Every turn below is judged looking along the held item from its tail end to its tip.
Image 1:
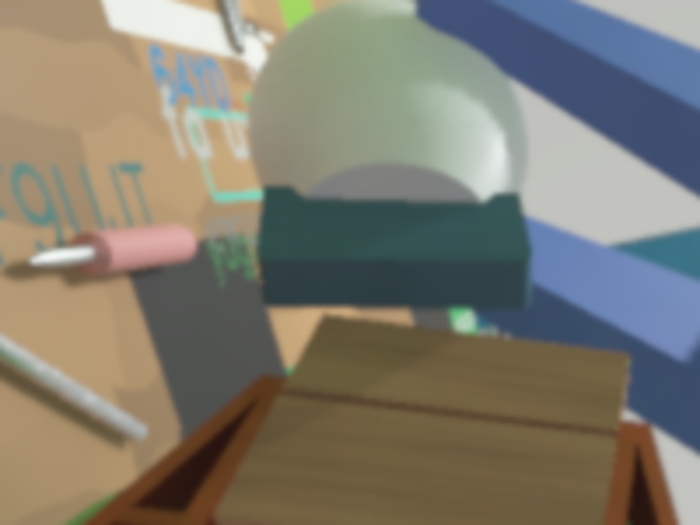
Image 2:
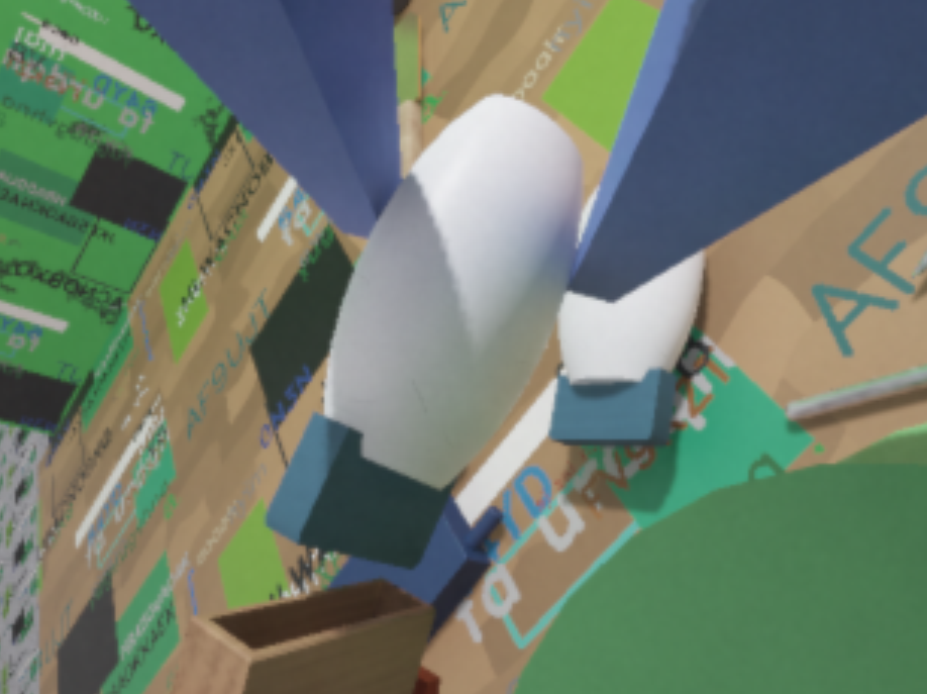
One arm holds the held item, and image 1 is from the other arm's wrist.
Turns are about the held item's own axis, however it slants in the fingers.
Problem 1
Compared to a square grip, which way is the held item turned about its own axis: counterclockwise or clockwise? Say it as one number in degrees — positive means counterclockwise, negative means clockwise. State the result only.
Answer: -29
